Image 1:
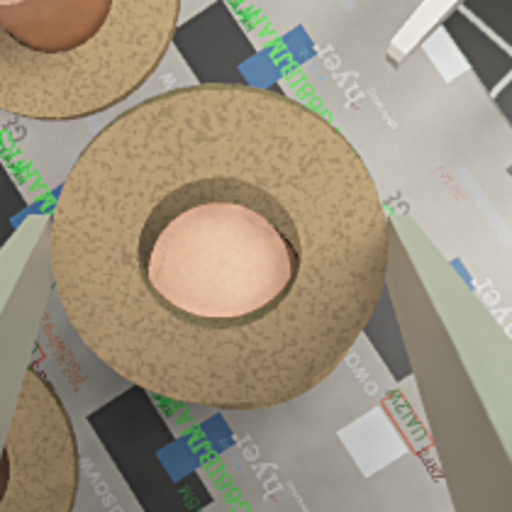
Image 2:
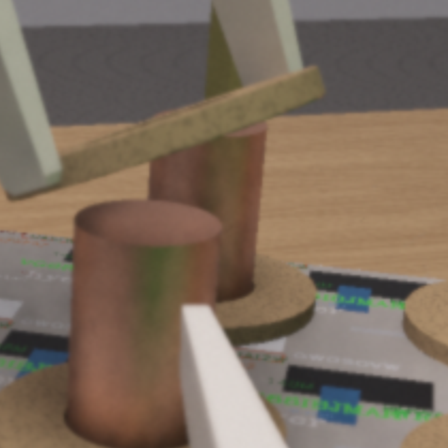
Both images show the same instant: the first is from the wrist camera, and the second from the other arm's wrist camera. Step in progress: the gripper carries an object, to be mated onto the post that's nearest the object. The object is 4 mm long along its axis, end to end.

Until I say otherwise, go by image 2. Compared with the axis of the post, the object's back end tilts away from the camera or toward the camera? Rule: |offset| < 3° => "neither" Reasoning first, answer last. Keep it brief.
If it were straight, the object would be seen about 75° from end-on
It's seen about 88° from end-on
Its back end leans 88 - 75 = 13° away from the camera, so its leading end points toward the camera
Answer: away
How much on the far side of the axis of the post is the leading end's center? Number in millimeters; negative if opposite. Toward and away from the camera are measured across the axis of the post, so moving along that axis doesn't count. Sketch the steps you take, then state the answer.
Leading end at (165, 147), post at (147, 221)
Gap along the axis ≈ 12.5 mm
Pushed straight on, it lands at (160, 230)
Its miss has a component of 7.7 px toward the camera
Scale that way ≈ 2.09 px/mm
Offset = 7.7 / 2.09 = 3.7 mm
Answer: -3.7
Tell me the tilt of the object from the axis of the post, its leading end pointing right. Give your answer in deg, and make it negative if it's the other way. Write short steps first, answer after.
Leading end at (165, 147)
10 mm back along its center line: (143, 81)
If it were straight, that would be at (169, 78)
The difference has a component of 26.0 px left
At about 7.03 px/mm, that's 26.0 / 7.03 = 3.7 mm
Its back end leans asin(3.7 / 10) = 22° that way, so its leading end points right
Answer: 22
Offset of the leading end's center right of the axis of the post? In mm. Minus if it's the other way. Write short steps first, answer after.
Leading end at (165, 147), post at (147, 221)
Gap along the axis ≈ 12.5 mm
Pushed straight on, it lands at (160, 230)
Its miss has a component of 12.7 px right
Scale that way ≈ 6.71 px/mm
Offset = 12.7 / 6.71 = 1.9 mm
Answer: 1.9
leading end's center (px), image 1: (219, 244)
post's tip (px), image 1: (219, 273)
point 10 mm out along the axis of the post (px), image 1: (211, 271)
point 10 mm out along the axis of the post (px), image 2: (151, 157)
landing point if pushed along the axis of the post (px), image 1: (228, 249)
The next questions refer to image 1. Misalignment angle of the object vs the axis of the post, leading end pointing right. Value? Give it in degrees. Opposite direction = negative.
-6
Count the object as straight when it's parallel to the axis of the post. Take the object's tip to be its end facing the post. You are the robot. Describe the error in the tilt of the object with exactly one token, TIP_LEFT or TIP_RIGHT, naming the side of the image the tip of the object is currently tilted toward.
TIP_LEFT
